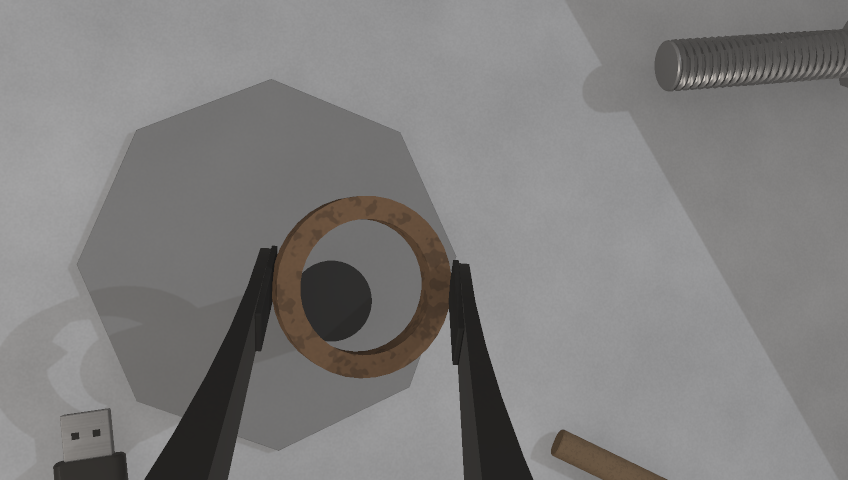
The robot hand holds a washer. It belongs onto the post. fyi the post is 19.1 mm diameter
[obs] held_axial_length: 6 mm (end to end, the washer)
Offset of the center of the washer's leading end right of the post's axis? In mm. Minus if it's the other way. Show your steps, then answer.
Leading end at (359, 285), post at (331, 300)
Gap along the axis ≈ 4.4 mm
Pushed straight on, it lands at (357, 286)
Its miss has a component of 25.5 px right
Scale that way ≈ 4.21 px/mm
Offset = 25.5 / 4.21 = 6.1 mm
Answer: 6.1
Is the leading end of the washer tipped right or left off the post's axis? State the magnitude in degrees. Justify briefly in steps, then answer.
Leading end at (359, 285)
10 mm back along its center line: (372, 288)
If it were straight, that would be at (364, 282)
The difference has a component of 7.7 px right
At about 4.49 px/mm, that's 7.7 / 4.49 = 1.7 mm
Its back end leans asin(1.7 / 10) = 10° that way, so its leading end points left
Answer: 10° left
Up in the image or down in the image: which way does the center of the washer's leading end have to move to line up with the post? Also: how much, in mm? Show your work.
Leading end at (359, 285), post at (331, 300)
Gap along the axis ≈ 4.4 mm
Pushed straight on, it lands at (357, 286)
Its miss has a component of 14.6 px up in the image
Scale that way ≈ 4.22 px/mm
Offset = 14.6 / 4.22 = 3.5 mm
Answer: 3.5 mm down
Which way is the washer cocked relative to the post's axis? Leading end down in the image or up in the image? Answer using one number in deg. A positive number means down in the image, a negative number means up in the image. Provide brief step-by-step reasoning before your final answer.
Leading end at (359, 285)
10 mm back along its center line: (372, 288)
If it were straight, that would be at (364, 282)
The difference has a component of 5.5 px down in the image
At about 4.51 px/mm, that's 5.5 / 4.51 = 1.2 mm
Its back end leans asin(1.2 / 10) = 7° that way, so its leading end points up in the image
Answer: -7
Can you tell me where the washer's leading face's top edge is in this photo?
(363, 196)
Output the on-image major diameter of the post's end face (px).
81
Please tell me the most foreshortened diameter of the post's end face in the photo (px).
80
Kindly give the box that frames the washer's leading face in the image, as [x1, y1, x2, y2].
[272, 197, 440, 373]
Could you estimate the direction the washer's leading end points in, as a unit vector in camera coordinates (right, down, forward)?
[-0.36, -0.01, 0.93]
